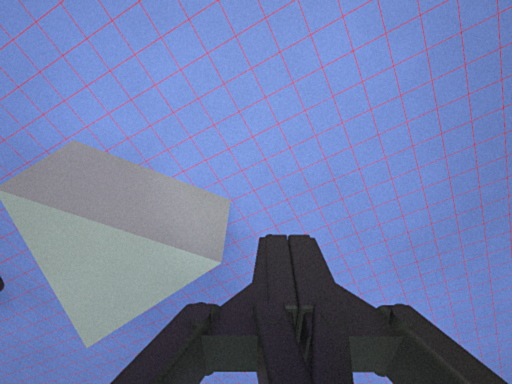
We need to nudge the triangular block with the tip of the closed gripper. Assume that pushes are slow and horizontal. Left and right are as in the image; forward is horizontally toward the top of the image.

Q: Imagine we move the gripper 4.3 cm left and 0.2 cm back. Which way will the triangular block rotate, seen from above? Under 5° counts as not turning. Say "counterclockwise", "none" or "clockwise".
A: counterclockwise

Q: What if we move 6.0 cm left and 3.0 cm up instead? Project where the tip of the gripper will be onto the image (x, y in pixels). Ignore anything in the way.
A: [23, 351]

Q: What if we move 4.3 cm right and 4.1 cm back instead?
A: [390, 333]

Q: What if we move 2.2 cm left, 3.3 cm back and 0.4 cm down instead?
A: [222, 311]

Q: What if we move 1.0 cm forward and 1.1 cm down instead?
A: [284, 208]
